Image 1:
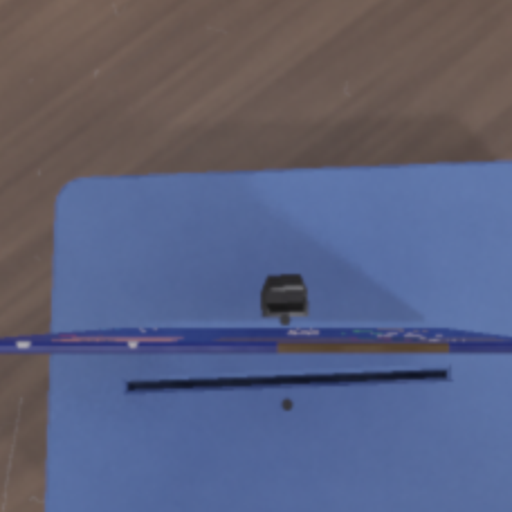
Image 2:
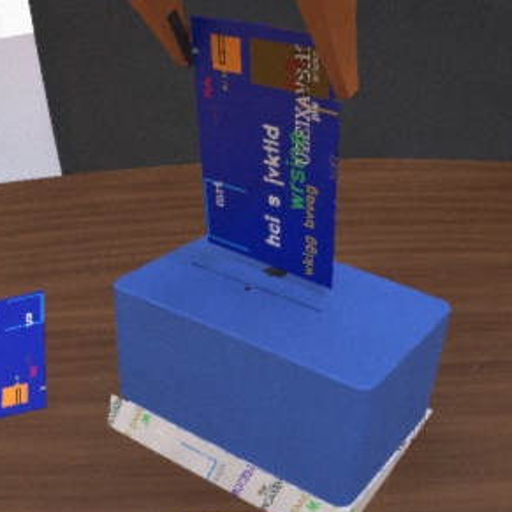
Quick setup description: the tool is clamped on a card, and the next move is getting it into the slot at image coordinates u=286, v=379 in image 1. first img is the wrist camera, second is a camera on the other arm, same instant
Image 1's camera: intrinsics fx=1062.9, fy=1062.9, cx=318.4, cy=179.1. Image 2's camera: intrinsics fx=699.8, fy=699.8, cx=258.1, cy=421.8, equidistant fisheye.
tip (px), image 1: (282, 330)
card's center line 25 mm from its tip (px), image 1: (276, 333)
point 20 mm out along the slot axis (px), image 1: (281, 366)
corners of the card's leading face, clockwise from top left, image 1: (128, 327), (435, 327), (435, 333), (128, 333)
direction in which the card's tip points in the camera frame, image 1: [0.00, 0.12, 0.99]
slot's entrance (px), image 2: (254, 284)
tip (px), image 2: (266, 263)
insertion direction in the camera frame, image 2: [-0.06, 0.78, 0.62]
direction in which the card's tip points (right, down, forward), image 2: [0.03, 0.69, 0.72]
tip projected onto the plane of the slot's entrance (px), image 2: (265, 277)
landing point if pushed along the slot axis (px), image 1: (283, 334)

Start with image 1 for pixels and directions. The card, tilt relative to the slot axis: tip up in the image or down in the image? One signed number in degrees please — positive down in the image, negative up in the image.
-9

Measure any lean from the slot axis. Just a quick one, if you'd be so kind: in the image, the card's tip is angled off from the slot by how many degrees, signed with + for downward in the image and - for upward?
-9°

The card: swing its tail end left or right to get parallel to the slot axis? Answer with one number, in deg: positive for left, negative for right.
1

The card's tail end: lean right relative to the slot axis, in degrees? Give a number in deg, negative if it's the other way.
1

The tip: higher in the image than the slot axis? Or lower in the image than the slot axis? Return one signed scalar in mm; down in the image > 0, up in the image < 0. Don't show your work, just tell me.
-7.6

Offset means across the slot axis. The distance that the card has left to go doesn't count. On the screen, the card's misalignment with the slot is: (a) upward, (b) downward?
(a) upward

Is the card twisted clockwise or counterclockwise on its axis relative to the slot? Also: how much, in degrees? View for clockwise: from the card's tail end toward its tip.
2° clockwise

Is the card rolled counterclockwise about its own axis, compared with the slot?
no
